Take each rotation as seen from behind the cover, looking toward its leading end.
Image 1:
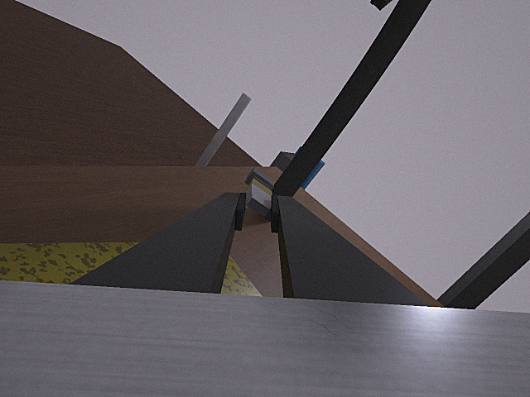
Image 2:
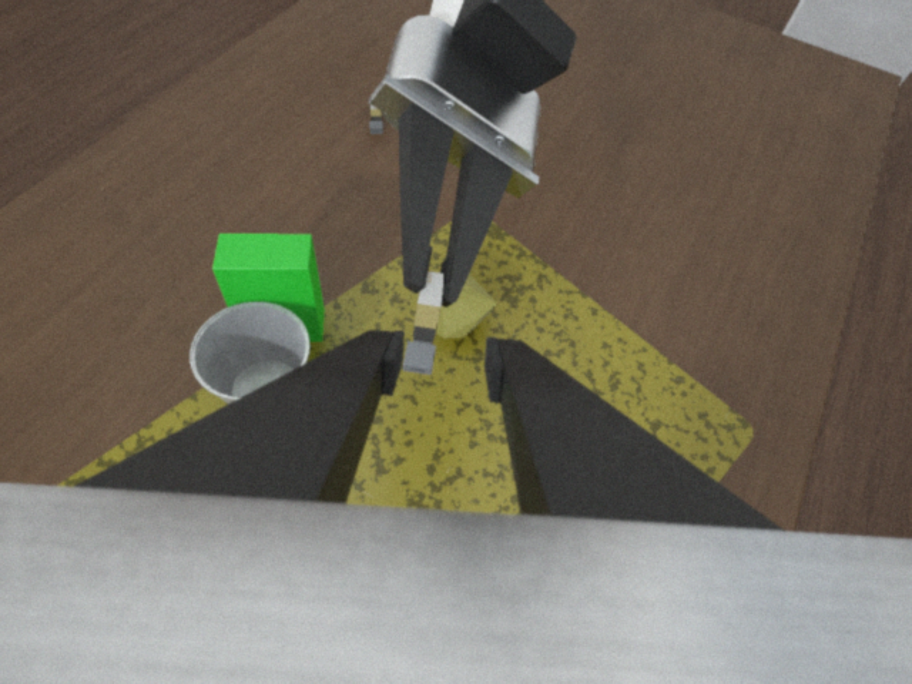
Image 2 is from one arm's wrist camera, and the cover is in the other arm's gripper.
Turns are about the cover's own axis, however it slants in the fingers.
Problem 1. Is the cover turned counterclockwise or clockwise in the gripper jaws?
clockwise

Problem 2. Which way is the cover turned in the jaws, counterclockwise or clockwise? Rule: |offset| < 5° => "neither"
clockwise
